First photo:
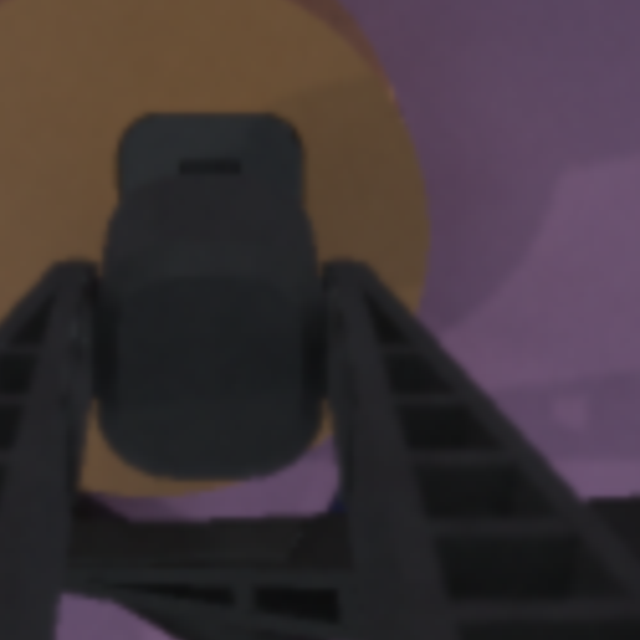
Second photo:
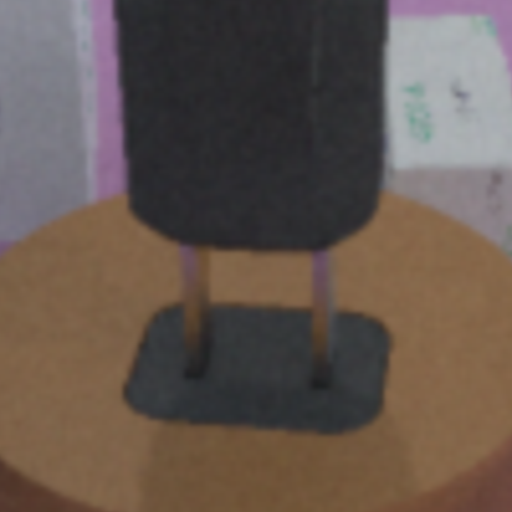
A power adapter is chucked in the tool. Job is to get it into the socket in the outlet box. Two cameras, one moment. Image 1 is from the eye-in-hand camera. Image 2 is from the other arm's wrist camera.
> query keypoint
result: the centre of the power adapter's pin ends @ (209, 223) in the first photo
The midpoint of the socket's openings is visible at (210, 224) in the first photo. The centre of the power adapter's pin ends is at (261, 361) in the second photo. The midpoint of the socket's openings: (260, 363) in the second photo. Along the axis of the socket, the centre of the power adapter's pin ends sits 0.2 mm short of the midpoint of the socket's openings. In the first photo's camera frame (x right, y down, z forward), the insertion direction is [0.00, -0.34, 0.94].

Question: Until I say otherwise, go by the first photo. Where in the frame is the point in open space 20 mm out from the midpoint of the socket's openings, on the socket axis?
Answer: (210, 283)
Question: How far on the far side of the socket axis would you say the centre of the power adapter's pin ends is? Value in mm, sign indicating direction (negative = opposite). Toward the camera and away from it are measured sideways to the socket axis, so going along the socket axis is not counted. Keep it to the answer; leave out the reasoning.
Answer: -0.1
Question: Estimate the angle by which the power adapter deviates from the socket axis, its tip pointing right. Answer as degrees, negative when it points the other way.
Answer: 0
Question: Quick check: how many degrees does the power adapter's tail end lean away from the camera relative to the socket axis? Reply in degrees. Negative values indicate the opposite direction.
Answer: 0
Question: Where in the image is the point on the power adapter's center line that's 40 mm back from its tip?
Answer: (209, 354)
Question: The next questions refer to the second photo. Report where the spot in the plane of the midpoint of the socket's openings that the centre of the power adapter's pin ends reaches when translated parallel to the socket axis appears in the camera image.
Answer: (261, 363)
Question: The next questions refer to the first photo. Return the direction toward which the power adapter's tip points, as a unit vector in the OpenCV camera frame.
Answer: [0.00, -0.34, 0.94]
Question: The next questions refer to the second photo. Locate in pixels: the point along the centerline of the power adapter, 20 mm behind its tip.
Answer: (258, 191)
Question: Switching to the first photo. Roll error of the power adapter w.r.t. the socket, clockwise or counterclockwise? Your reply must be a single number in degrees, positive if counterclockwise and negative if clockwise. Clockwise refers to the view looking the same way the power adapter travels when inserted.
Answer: 0
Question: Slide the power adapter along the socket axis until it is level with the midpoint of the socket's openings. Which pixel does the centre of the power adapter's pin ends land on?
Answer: (209, 223)
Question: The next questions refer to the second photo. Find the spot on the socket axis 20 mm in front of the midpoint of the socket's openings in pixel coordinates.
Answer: (256, 193)
